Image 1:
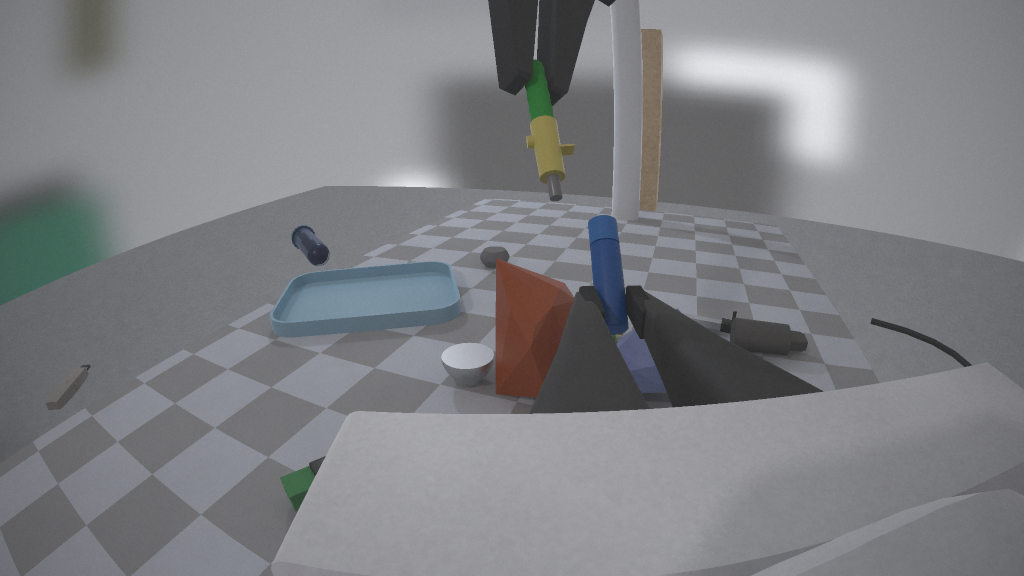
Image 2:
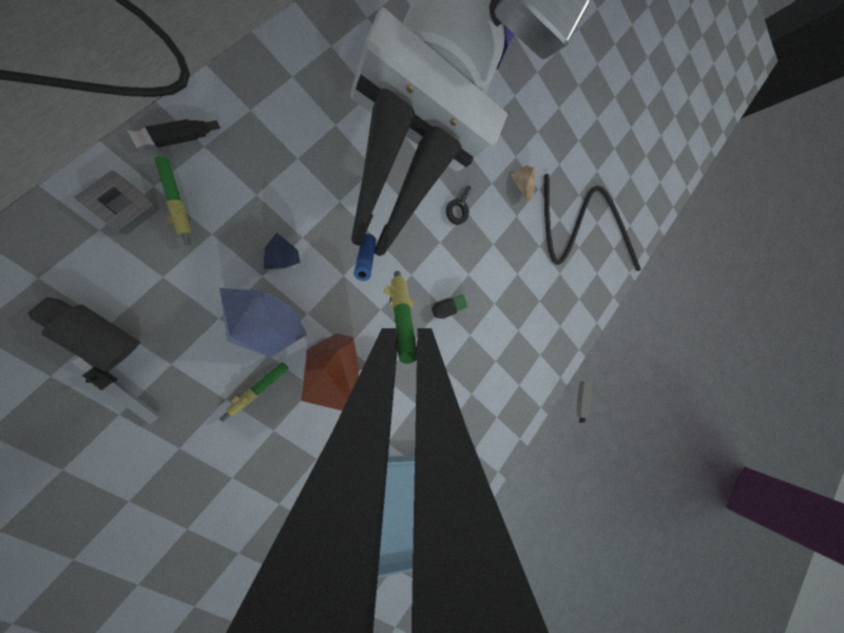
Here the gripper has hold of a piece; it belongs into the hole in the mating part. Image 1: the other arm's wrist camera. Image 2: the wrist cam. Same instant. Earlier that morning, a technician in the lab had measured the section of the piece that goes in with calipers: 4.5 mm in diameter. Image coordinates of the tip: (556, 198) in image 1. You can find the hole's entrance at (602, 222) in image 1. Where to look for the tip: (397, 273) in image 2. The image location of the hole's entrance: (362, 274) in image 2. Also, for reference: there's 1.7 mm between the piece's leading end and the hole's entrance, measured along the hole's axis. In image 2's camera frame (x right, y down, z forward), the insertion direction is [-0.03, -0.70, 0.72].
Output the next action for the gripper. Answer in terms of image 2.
Tilt the piece's rear end 6 degrees left, pivoting on its tip. Shift the piece 20.9 mm left and 5.8 mm farther from the camera. Then guide it straight in.
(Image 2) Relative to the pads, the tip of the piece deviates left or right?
Left
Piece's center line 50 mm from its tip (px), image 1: (537, 92)
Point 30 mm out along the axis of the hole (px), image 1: (594, 158)
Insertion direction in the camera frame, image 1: [0.01, 0.92, -0.40]
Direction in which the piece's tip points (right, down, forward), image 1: [0.10, 0.93, -0.34]
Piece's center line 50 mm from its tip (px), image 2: (405, 333)
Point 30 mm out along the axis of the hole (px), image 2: (356, 307)
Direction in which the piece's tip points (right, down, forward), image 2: [-0.14, -0.69, 0.71]
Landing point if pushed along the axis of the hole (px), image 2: (397, 272)
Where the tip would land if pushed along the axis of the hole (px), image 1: (556, 202)
